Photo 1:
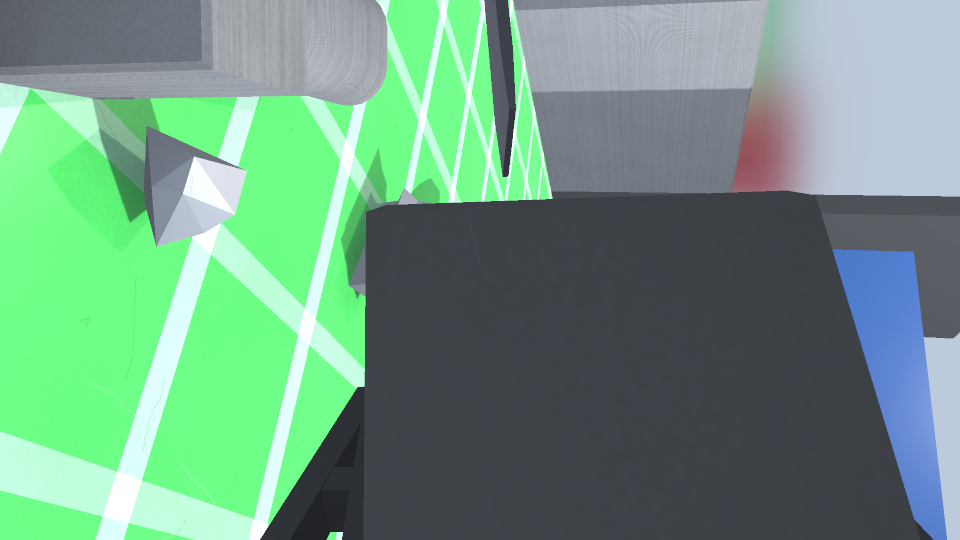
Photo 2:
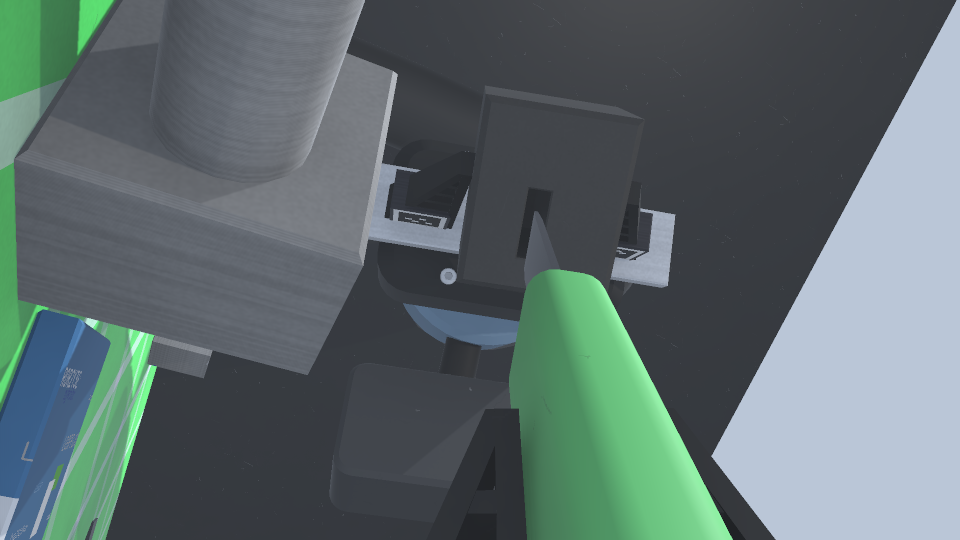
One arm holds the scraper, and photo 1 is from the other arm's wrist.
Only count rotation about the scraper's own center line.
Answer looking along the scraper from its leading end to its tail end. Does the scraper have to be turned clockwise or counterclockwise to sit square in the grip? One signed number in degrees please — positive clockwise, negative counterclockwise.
9

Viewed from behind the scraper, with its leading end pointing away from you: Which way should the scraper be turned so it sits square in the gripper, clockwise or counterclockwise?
counterclockwise

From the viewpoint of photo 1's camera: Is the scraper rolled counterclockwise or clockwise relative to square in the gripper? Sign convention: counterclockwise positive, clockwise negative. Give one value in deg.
9

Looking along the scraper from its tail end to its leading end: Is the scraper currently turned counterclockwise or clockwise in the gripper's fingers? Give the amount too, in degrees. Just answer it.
clockwise, 9 degrees
